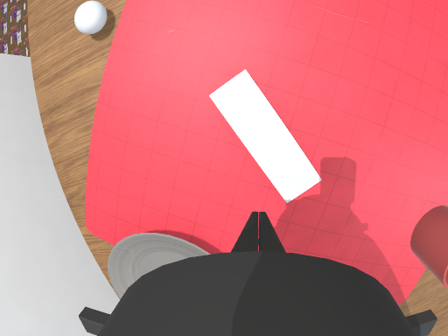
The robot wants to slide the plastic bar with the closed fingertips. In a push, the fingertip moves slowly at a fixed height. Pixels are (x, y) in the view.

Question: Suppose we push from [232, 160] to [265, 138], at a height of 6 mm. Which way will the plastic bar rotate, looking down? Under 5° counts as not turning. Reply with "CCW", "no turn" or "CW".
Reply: no turn
